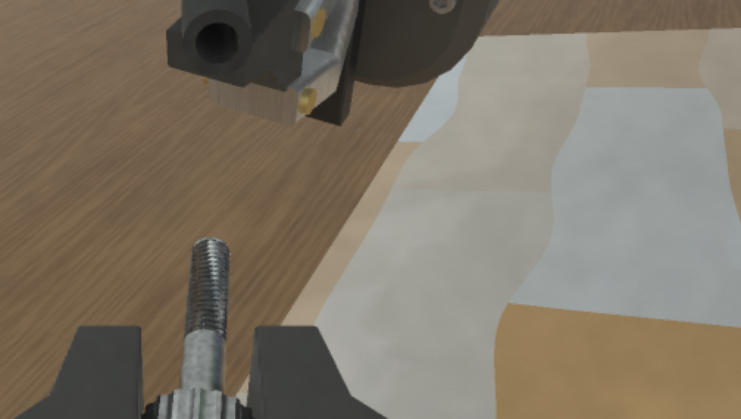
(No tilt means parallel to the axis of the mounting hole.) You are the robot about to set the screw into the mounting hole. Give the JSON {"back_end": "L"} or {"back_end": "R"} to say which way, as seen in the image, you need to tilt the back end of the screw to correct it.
{"back_end": "R"}
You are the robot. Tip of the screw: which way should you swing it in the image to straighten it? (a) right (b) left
b
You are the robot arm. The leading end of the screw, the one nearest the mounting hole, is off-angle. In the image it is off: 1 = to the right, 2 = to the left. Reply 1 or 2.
1
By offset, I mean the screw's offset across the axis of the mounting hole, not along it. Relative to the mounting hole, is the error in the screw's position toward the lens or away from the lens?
Away from the lens
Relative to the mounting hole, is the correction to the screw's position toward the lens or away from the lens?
Toward the lens
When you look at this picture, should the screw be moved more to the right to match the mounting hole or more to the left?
right
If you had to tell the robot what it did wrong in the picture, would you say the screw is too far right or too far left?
I'd say it's too far left.
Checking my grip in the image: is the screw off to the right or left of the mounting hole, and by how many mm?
Left, 3 mm
